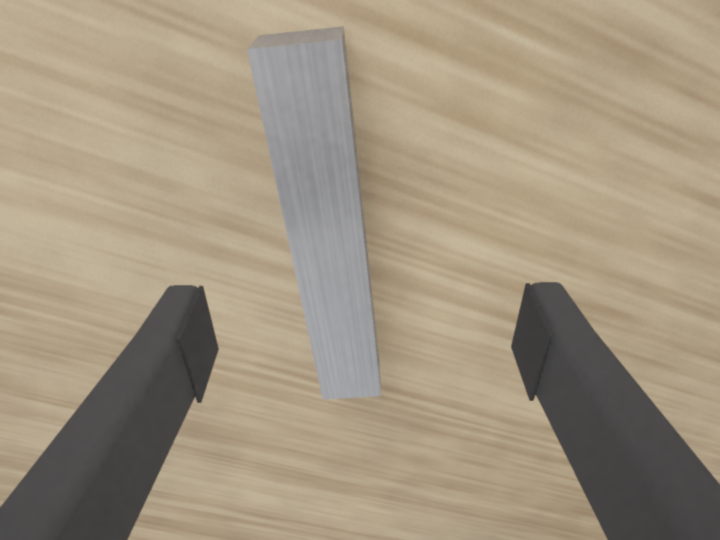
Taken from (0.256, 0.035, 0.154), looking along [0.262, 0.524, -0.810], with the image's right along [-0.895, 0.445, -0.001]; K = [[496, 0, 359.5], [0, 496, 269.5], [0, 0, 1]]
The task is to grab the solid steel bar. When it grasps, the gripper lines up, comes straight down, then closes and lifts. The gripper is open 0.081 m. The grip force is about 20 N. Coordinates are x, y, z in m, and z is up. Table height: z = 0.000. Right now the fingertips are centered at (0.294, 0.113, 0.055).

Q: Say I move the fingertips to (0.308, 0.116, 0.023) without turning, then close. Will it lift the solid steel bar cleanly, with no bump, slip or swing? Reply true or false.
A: false

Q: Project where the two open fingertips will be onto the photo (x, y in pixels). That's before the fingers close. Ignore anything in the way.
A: (205, 274) and (452, 272)

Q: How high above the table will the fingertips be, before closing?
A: 0.023 m

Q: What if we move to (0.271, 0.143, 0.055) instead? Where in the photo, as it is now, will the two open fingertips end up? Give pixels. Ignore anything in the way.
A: (339, 362) and (625, 360)

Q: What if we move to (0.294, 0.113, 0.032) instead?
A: (230, 268) and (498, 266)

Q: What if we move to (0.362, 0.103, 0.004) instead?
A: (78, 272) and (294, 270)
